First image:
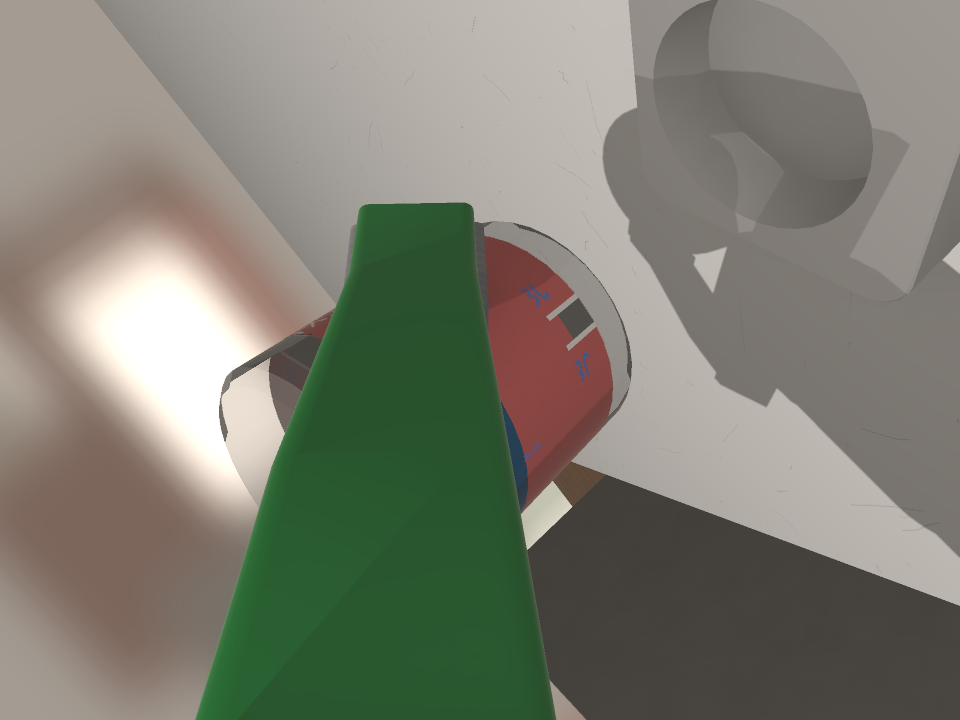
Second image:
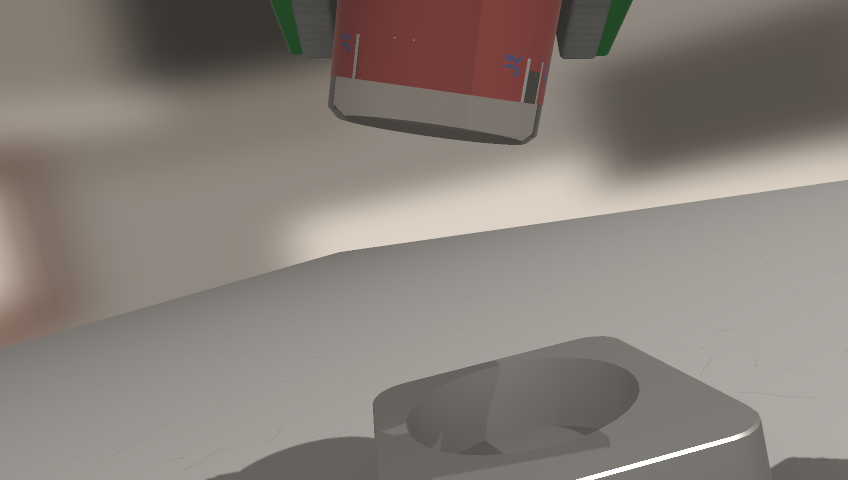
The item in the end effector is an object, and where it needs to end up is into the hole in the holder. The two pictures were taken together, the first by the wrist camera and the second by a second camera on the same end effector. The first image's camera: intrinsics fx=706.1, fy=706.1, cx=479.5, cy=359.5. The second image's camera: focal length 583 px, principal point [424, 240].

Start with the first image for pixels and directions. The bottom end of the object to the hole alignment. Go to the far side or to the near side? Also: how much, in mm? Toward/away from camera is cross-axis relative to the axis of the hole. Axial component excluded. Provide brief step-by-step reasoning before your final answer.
The first image: leading end at [532, 328], hole at [750, 123]
The second image: leading end at [431, 129], hole at [518, 398]
Let g be the gap along the axis, d the offset away from the first image's camera, and s the offset downward in the first image
s ≈ 2.9 mm
In the first image it looks 53.0 mm out along the axis: 0.76 g + 0.65 d - 0.01 s = 53.0
In the second image it looks -6.4 mm across the axis (right is positive): -0.9 d - 0.44 s = -6.4
Solving: g = 64.9 mm, d = 5.7 mm
=> near side, 5.7 mm
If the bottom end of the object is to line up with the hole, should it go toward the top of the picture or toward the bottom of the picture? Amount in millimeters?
up, 2.9 mm
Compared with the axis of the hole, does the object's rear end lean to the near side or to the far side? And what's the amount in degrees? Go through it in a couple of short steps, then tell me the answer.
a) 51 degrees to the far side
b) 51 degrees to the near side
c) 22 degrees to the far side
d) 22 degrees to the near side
If it were straight, the object would be seen about 71° from end-on
It's seen about 49° from end-on
Its rear end leans 71 - 49 = 22° to the near side, so its leading end points to the far side
=> d
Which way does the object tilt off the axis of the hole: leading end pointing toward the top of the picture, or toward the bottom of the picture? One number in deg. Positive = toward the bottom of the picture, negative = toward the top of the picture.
2
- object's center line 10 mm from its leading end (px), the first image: [501, 352]
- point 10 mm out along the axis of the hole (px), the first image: [719, 150]
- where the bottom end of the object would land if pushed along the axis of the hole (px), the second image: [491, 403]
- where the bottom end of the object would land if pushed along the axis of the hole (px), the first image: [744, 146]
